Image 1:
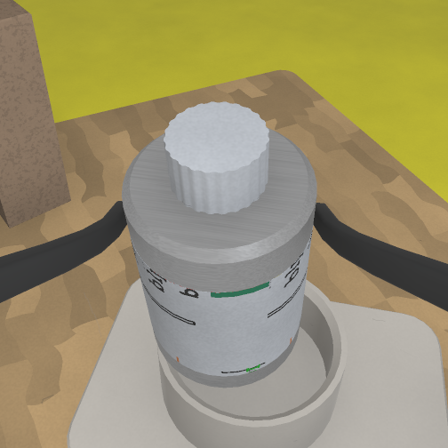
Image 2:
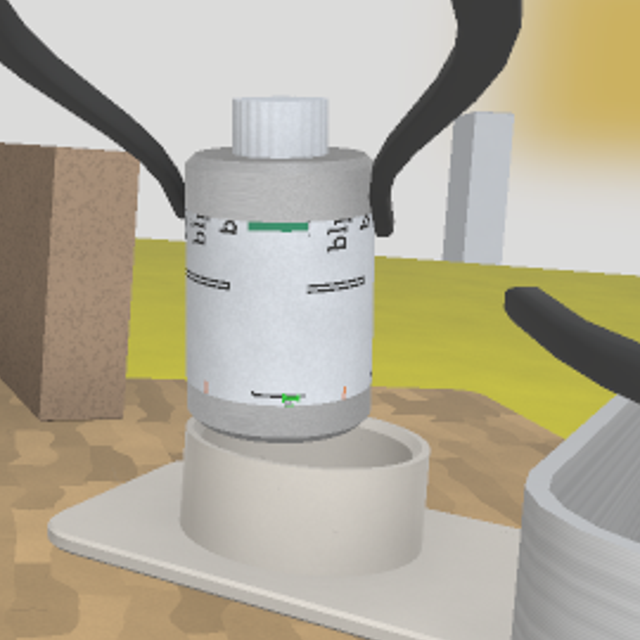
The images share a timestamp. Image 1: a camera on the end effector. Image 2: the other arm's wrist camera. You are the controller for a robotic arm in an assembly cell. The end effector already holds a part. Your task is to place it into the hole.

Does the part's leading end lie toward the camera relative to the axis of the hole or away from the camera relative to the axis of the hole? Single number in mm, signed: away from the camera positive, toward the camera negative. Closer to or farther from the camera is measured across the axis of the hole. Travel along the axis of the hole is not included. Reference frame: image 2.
4.0

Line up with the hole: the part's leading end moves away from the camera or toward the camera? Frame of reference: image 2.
toward

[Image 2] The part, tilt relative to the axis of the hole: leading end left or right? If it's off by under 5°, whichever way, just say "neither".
neither

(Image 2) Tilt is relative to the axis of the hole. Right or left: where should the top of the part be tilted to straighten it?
right

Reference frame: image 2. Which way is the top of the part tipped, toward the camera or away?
toward
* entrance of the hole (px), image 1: (251, 334)
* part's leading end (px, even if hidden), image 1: (226, 319)
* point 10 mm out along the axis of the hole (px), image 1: (253, 312)
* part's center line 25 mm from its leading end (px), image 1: (223, 270)
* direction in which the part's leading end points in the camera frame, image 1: [0.03, 0.70, 0.71]
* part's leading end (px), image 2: (278, 412)
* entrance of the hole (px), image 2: (306, 434)
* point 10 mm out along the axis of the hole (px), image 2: (309, 390)
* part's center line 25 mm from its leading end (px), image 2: (278, 307)
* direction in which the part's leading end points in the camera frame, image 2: [0.01, 0.99, 0.16]
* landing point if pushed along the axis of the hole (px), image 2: (277, 427)
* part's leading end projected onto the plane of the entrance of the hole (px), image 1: (226, 326)

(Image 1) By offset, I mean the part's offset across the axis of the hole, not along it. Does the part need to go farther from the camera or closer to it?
Closer to the camera, by 2.2 mm.

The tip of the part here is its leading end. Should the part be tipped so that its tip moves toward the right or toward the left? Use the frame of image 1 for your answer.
Its tip should move toward the left.

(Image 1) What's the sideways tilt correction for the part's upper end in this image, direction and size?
Right, 2°
